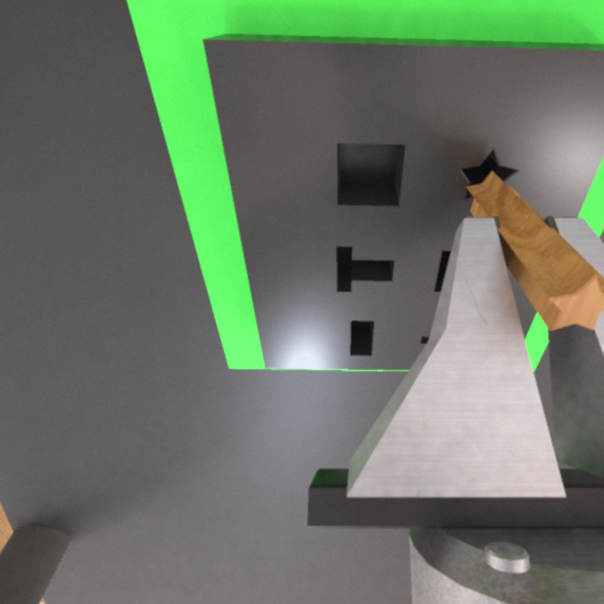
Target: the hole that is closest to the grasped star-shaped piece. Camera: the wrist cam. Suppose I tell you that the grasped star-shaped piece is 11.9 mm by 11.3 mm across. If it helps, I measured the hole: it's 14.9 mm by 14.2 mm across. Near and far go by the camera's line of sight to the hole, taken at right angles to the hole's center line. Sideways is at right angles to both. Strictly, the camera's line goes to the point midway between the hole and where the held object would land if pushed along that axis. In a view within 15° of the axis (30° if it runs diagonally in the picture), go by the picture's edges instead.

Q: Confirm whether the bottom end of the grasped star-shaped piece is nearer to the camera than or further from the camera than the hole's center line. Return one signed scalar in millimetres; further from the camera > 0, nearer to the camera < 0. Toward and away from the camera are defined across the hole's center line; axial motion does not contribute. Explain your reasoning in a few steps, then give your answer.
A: Tip at [487, 193], hole at [486, 179]
Gap along the axis ≈ 2.4 mm
Pushed straight in, it lands at [484, 189]
Its miss has a component of 7.2 px further from the camera
Scale that way ≈ 3.19 px/mm
Offset = 7.2 / 3.19 = 2.3 mm
So: 2.3
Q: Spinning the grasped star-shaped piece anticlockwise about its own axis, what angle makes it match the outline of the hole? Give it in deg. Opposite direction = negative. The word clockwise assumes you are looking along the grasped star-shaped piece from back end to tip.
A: -1
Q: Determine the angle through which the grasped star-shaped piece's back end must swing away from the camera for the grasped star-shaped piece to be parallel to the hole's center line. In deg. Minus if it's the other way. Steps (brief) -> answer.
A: If it were straight, the grasped star-shaped piece would be seen about 31° from end-on
It's seen about 30° from end-on
Its back end leans 31 - 30 = 1° nearer to the camera, so its tip points further from the camera
So: 1
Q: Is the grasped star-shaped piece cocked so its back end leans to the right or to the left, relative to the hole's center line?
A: Right
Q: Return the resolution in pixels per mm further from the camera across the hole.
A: 3.2
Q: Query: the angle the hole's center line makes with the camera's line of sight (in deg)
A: 30
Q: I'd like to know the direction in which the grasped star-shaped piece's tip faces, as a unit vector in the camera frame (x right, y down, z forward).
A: [-0.01, -0.54, 0.84]
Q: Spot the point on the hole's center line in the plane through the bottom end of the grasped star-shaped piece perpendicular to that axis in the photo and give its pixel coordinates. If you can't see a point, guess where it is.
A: [489, 182]
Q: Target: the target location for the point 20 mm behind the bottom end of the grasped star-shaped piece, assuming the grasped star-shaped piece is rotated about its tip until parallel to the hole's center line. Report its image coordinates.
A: [513, 231]
